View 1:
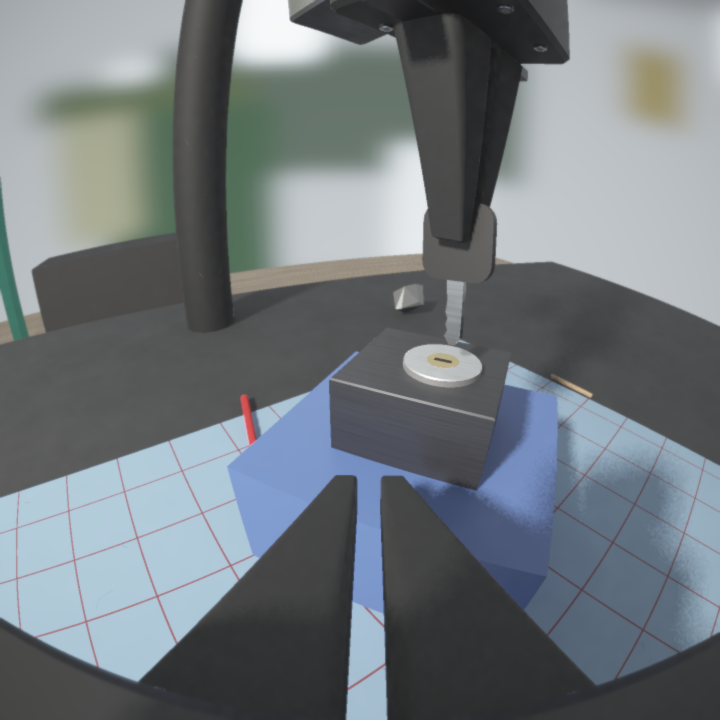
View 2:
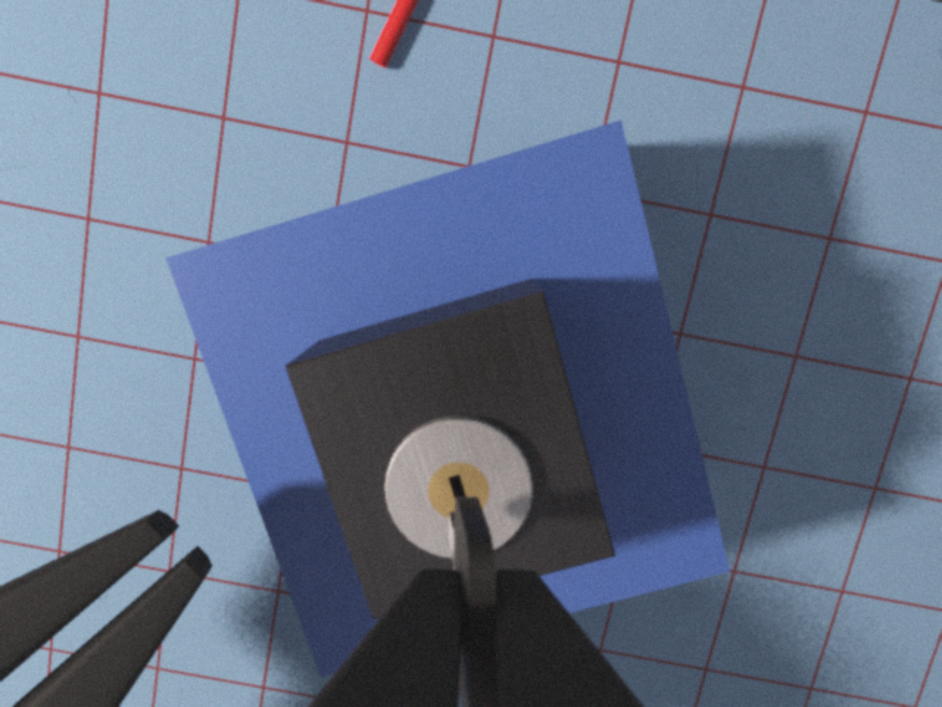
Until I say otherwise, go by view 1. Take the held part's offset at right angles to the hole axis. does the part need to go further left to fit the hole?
yes
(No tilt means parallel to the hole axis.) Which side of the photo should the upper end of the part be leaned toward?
The right.
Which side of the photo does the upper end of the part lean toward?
The left.
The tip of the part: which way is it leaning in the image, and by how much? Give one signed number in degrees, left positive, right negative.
-3°
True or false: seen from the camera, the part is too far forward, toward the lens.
True
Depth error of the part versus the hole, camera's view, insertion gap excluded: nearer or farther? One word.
nearer
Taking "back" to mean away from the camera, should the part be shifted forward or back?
back
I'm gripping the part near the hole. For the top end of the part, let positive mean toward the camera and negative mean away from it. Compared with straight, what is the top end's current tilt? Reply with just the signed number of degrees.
-8
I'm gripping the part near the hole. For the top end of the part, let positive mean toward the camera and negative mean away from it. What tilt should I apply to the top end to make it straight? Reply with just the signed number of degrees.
8
